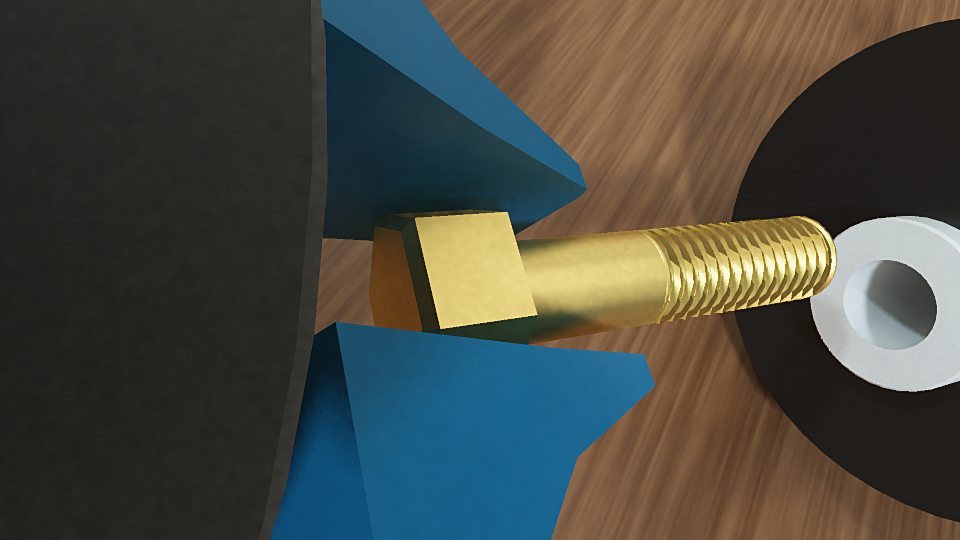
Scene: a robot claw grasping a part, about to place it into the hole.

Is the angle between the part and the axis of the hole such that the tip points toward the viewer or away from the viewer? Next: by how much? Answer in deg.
0°
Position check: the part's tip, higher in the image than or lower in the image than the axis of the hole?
Higher
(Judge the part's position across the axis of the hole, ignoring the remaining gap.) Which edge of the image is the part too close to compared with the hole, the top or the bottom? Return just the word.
top
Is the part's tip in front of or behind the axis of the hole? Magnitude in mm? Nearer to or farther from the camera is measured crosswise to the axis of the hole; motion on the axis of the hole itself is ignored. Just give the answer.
2.5 mm behind
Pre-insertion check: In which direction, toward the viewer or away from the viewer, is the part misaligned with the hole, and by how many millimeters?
Away from the viewer, 2.5 mm
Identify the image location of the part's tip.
[800, 257]
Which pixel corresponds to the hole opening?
[887, 304]
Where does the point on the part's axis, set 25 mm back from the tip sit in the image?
[661, 274]
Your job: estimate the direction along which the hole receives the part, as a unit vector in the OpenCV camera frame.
[0.91, -0.10, 0.41]
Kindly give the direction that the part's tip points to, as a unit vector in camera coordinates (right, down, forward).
[0.91, -0.10, 0.41]
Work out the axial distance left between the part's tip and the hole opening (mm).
12.3
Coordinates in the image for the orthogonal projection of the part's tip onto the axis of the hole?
[830, 315]
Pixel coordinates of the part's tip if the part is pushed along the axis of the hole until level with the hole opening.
[856, 249]
